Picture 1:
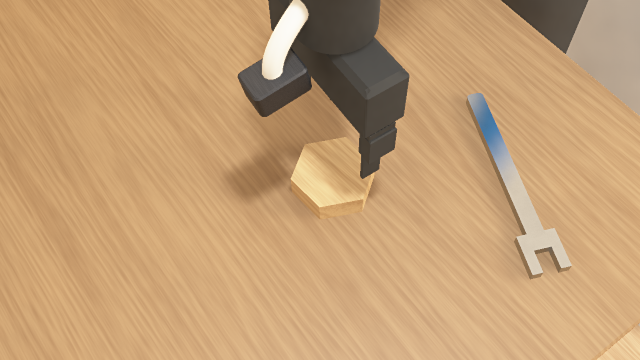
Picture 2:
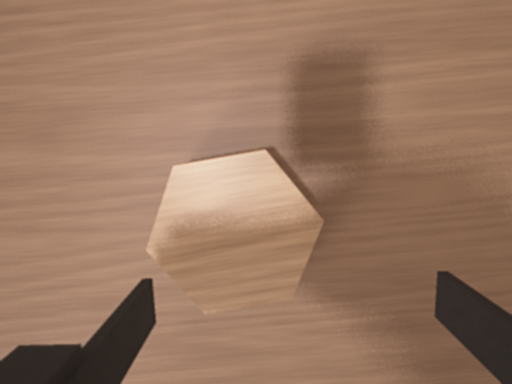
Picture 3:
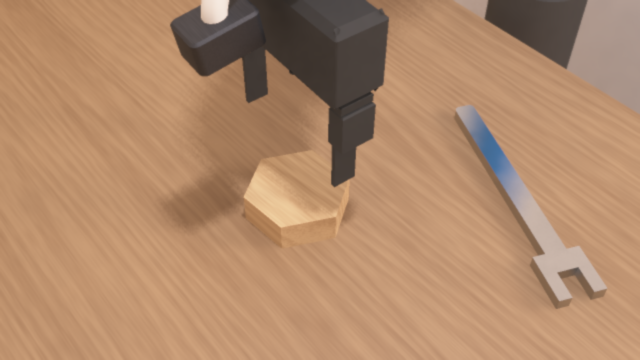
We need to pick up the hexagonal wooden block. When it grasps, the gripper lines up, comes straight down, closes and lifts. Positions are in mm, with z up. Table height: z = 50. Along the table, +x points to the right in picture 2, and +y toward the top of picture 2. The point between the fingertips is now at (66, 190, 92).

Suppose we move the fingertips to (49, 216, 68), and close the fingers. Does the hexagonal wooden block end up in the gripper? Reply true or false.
true
